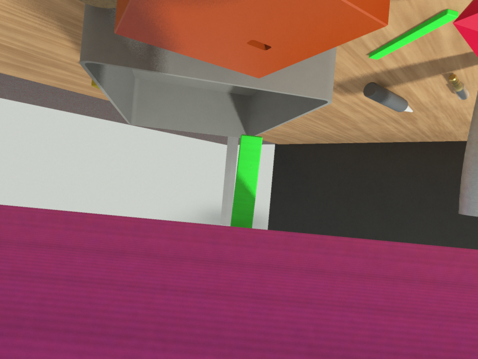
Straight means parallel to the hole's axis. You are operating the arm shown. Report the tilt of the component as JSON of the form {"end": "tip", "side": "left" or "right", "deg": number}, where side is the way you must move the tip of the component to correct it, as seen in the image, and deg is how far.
{"end": "tip", "side": "left", "deg": 1.6}

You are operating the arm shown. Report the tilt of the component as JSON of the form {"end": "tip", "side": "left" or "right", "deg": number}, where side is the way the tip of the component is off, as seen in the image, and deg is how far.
{"end": "tip", "side": "right", "deg": 1.6}

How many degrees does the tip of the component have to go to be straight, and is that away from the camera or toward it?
2.7°, away from the camera

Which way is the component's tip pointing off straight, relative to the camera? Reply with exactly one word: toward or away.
toward
